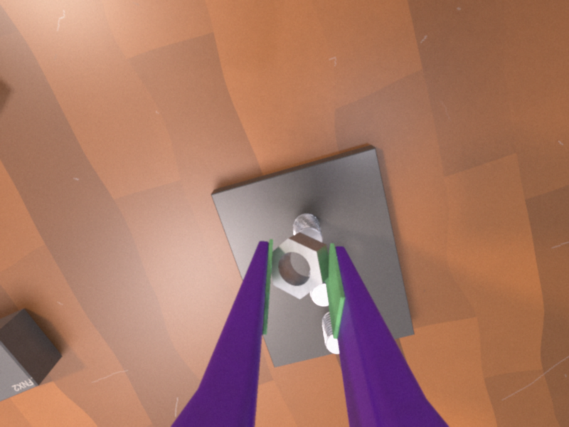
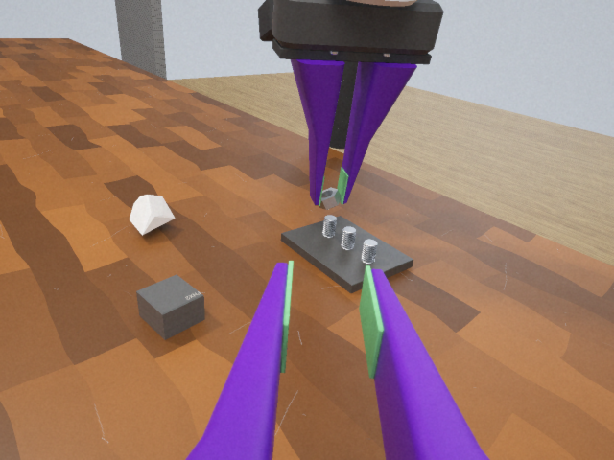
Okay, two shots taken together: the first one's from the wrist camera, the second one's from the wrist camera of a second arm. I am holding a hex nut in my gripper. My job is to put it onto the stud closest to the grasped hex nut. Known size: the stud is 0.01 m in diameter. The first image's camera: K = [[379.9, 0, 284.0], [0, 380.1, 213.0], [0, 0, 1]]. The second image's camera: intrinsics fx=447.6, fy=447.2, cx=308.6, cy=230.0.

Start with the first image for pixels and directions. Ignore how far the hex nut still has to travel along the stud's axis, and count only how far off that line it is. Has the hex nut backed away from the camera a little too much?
Yes
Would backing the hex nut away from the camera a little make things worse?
Yes
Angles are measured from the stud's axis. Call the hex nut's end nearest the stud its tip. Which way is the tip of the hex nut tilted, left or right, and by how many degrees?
Right, 25 degrees
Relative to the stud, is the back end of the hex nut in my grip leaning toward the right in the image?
No
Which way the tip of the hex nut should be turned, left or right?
It should be turned to the left.
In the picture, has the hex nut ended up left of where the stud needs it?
Yes
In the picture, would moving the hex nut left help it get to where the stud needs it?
No
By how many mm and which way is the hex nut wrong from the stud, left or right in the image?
1.9 mm left
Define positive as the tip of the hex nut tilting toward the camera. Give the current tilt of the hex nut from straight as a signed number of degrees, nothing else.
-11
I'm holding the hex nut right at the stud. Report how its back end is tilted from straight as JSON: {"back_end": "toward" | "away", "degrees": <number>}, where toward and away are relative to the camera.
{"back_end": "toward", "degrees": 11}
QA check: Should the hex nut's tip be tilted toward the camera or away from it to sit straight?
The tip should be tilted 11° toward the camera.
